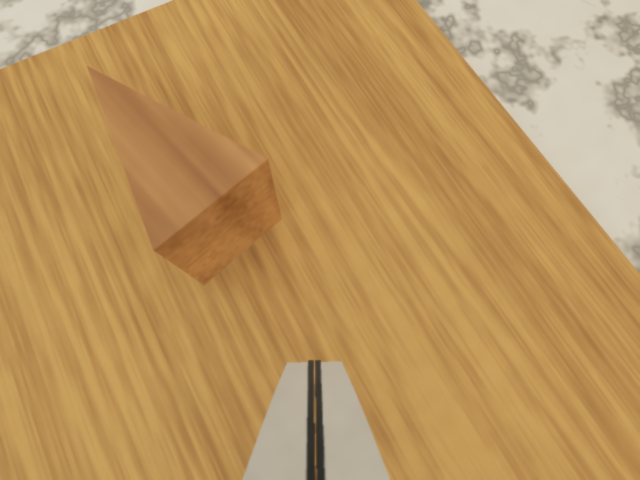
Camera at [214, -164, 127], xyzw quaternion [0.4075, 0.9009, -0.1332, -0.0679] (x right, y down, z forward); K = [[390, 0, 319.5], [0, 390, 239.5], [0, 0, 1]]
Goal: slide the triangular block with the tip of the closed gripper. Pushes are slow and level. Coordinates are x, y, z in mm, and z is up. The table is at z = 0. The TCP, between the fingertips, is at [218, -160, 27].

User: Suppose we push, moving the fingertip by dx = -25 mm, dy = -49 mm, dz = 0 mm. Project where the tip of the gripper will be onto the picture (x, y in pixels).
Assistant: [240, 187]

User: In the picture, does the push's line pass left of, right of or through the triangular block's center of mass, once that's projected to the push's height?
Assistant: Right of it

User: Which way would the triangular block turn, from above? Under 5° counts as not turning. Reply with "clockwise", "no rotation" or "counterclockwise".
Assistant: counterclockwise

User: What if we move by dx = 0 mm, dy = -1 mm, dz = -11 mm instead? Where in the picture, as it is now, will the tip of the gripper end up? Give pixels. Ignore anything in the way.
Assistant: [312, 378]

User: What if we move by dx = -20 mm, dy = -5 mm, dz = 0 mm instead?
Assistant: [351, 307]

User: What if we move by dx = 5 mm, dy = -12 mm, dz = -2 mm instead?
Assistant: [265, 363]
